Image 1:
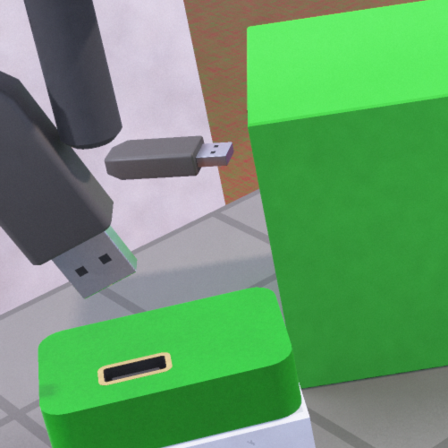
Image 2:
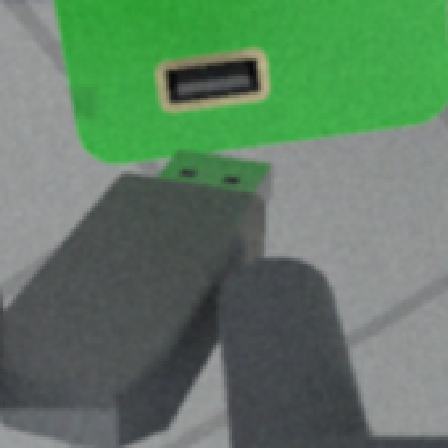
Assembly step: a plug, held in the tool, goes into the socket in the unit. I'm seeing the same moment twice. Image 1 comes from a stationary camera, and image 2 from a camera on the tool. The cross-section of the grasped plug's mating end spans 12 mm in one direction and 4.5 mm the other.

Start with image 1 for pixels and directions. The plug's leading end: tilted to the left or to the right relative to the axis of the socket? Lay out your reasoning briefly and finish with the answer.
Leading end at [111, 279]
30 mm back along its center line: [17, 163]
If it were straight, that would be at [75, 140]
The difference has a component of 61.9 px to the left
At about 5.62 px/mm, that's 61.9 / 5.62 = 11.0 mm
Its tail end leans asin(11.0 / 30) = 22° that way, so its leading end points to the right
So: Right
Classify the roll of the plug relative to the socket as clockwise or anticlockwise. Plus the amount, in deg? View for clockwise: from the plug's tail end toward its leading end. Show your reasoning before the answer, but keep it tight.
Across its leading end, its midline runs from [84, 293] to [137, 265]
Matched to the socket, that would run from [84, 295] to [137, 263]
So it's rolled about 8° clockwise
So: Clockwise, 8 degrees
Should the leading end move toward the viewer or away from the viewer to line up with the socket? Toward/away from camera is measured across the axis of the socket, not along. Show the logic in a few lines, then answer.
Image 1: leading end at [111, 279], socket at [134, 368]
Image 2: leading end at [224, 172], socket at [212, 80]
Let g be the gap along the axis, d the offset away from image 1's camera, and s the offset to the right in image 1
s ≈ -0.2 mm
In image 1 it looks 17.8 mm out along the axis: 0.85 g + 0.53 d = 17.8
In image 2 it looks 11.0 mm out along the axis: 0.35 g - 0.94 d - 0.05 s = 11.0
Solving: g = 22.9 mm, d = -3.2 mm
So: Away
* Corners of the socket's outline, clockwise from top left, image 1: [103, 369], [164, 355], [166, 368], [104, 382]
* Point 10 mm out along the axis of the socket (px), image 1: [124, 327]
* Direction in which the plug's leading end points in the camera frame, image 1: [0.46, 0.72, 0.52]
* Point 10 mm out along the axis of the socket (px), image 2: [216, 107]
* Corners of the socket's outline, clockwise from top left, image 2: [163, 69], [257, 56], [261, 92], [168, 104]
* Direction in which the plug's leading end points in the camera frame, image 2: [0.37, -0.46, 0.80]
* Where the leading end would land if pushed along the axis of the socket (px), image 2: [215, 103]
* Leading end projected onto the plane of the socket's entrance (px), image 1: [136, 377]
